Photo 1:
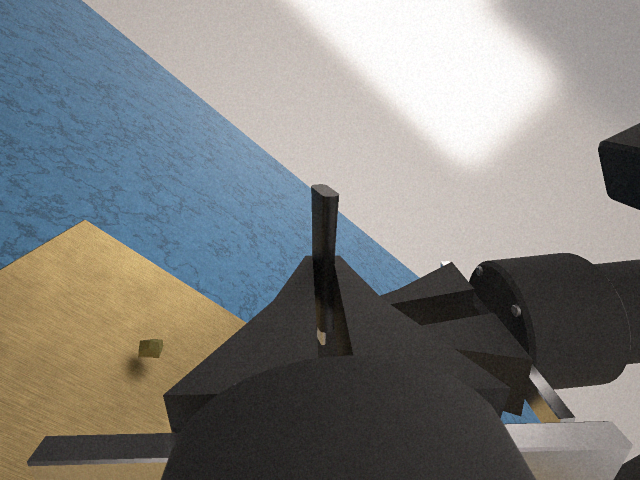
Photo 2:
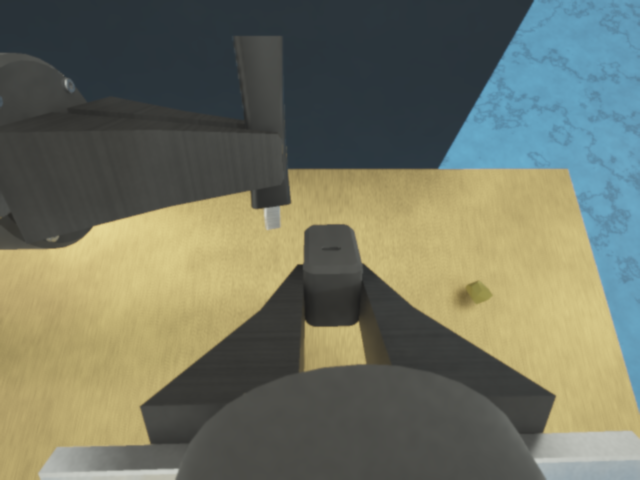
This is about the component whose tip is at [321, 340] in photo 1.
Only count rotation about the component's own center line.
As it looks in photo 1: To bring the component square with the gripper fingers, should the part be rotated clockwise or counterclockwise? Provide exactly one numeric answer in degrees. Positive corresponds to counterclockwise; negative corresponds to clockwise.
-18
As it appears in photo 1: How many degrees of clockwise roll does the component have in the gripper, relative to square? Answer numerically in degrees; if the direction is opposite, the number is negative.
-18
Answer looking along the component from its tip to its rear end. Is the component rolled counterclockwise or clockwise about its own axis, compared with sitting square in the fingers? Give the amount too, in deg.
clockwise, 18°
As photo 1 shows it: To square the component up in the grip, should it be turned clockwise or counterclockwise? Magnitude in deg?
clockwise, 18°
